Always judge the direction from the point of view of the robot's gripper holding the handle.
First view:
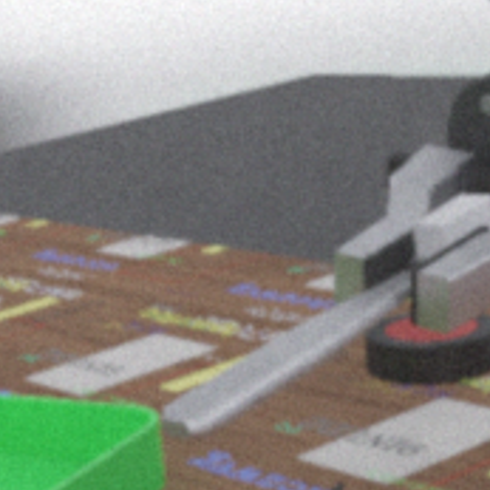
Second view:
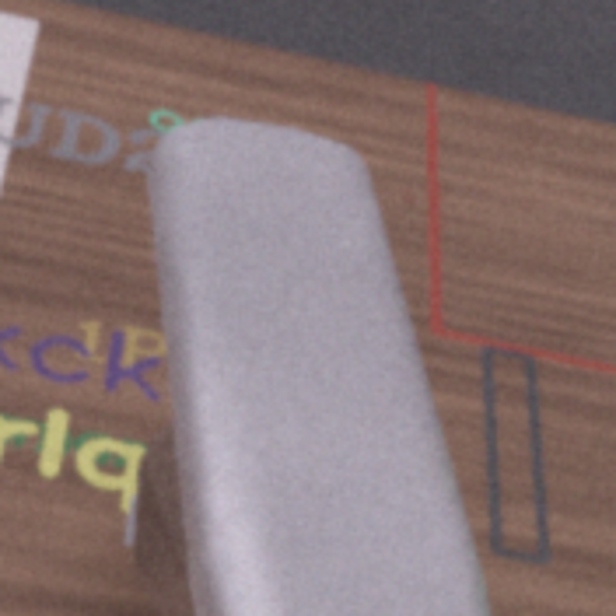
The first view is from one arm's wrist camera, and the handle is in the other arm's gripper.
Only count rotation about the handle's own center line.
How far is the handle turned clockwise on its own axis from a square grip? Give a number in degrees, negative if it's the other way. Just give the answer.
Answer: +8

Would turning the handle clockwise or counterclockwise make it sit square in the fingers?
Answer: counterclockwise
